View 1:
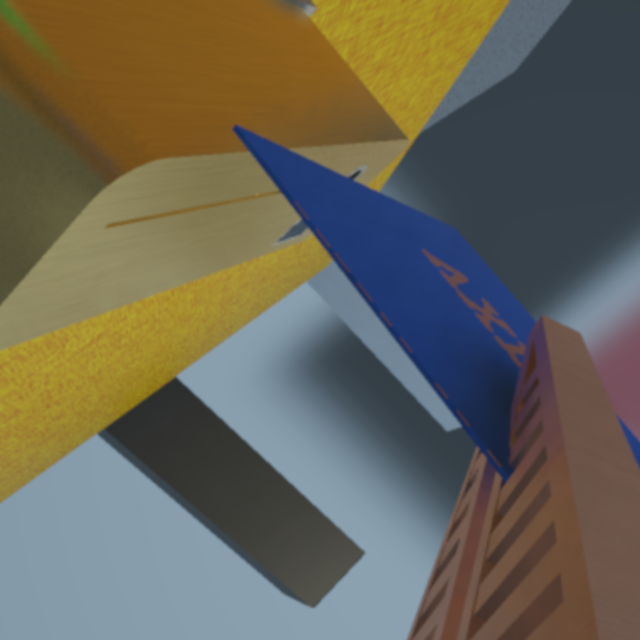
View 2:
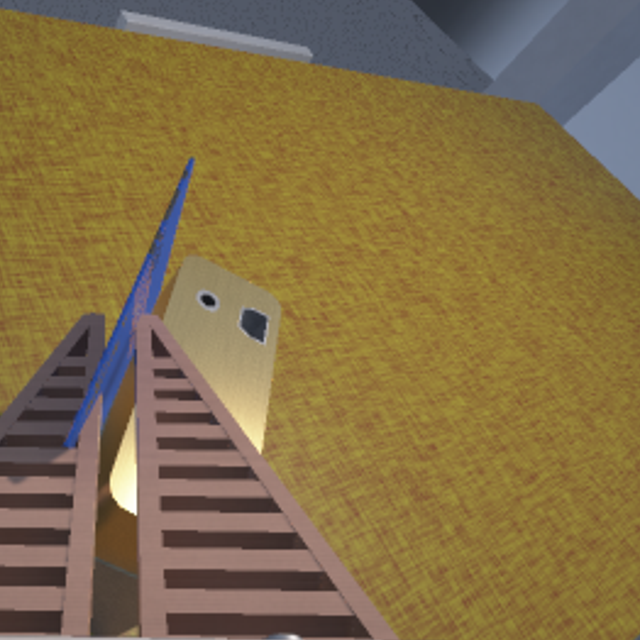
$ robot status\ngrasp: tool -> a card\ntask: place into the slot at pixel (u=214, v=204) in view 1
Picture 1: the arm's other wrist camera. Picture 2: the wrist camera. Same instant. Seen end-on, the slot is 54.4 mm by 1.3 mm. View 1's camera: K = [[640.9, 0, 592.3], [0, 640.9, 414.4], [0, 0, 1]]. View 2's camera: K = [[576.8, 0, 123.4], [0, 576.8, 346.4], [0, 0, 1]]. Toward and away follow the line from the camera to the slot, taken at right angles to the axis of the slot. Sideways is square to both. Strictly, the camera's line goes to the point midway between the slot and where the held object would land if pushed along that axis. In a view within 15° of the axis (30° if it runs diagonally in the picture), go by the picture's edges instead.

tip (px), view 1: x=367, y=188
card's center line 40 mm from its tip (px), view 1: x=495, y=343
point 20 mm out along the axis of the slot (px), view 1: x=295, y=289
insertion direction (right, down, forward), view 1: [-0.61, -0.73, -0.30]
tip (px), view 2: x=125, y=368
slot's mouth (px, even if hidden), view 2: x=174, y=425
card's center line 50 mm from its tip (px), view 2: x=128, y=337
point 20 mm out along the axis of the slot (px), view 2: x=201, y=396
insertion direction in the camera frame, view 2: [-0.36, 0.55, 0.75]
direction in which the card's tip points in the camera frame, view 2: [-0.01, 0.18, 0.98]
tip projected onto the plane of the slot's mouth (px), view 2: x=108, y=393
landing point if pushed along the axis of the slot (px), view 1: x=302, y=113

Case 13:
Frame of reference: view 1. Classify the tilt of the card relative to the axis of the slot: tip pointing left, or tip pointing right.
right

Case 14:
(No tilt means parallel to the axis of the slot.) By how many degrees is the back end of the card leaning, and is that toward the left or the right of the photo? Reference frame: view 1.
4°, toward the left.

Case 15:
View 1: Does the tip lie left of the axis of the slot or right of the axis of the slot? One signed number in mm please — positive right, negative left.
23

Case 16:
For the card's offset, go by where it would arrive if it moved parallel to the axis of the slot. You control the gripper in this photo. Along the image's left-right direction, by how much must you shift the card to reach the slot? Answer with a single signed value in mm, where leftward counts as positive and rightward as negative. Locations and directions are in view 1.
+23 mm

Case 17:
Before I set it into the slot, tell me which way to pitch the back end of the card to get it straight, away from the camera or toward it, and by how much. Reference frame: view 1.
Away from the camera by 32°

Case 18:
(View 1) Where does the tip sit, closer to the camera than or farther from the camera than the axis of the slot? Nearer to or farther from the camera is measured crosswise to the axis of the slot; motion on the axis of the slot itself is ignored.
closer

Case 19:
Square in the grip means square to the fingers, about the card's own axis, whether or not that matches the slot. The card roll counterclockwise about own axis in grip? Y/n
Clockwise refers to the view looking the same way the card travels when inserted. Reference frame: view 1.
no

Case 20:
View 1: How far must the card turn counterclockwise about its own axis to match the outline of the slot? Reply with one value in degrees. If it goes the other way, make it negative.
1
